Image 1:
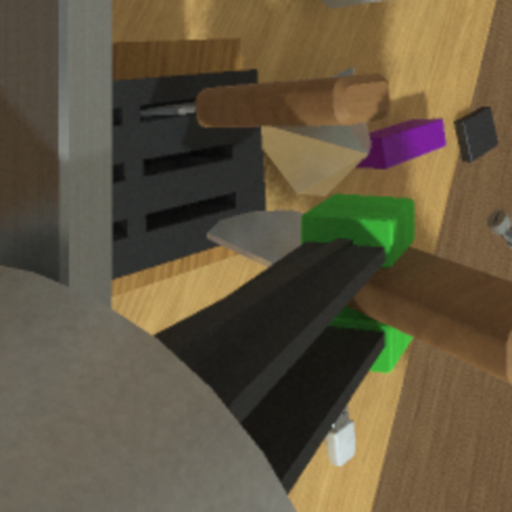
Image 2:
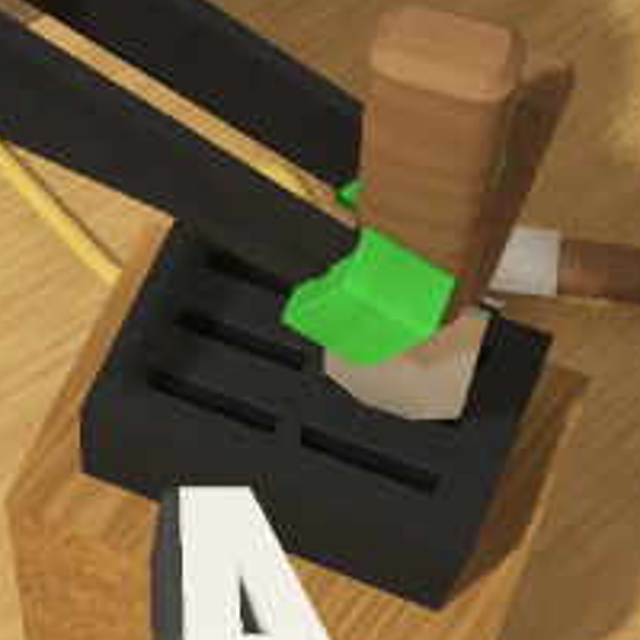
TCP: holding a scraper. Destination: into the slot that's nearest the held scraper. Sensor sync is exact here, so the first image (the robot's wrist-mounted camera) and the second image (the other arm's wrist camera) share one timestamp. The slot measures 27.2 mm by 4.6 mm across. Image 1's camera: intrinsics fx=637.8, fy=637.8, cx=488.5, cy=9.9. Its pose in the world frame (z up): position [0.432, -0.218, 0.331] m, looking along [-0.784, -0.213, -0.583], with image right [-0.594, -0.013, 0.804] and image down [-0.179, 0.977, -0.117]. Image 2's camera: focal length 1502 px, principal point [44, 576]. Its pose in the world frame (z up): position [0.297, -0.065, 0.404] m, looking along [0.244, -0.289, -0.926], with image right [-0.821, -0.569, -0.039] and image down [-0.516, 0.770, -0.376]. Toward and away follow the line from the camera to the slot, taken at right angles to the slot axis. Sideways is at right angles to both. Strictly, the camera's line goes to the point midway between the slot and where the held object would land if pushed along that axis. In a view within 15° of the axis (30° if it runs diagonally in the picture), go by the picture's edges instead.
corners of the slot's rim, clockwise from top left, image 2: [305, 423], [441, 474], [433, 494], [297, 442]
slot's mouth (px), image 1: [194, 210]

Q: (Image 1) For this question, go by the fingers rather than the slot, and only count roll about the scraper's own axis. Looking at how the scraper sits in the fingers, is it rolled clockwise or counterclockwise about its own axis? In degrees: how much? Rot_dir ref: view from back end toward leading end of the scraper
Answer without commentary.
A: 0 deg
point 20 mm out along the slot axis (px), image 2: [387, 407]
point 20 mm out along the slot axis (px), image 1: [233, 215]
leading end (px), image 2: [389, 410]
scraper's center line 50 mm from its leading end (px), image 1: [351, 263]
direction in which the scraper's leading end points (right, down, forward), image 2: [0.15, 0.30, 0.94]
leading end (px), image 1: [236, 217]
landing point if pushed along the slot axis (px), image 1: [196, 212]

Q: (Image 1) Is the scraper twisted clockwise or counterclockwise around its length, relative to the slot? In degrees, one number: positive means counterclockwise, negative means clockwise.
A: 0
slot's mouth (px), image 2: [368, 458]
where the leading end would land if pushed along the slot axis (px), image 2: [370, 461]

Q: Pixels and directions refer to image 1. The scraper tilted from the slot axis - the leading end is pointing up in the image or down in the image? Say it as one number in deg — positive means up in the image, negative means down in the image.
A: 8

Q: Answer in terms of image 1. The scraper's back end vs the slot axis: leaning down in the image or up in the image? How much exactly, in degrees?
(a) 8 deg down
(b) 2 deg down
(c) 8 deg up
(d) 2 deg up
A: a

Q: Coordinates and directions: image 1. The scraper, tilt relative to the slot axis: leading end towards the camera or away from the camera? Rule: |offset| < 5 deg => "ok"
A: ok

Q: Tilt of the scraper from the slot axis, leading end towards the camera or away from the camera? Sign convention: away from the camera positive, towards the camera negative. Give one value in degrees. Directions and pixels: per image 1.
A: 1
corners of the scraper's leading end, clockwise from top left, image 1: [220, 219], [252, 211], [252, 214], [220, 222]
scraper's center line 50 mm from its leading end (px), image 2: [412, 271]

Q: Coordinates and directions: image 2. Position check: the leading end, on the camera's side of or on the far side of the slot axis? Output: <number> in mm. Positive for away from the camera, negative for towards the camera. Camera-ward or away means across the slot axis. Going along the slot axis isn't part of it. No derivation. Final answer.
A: -1
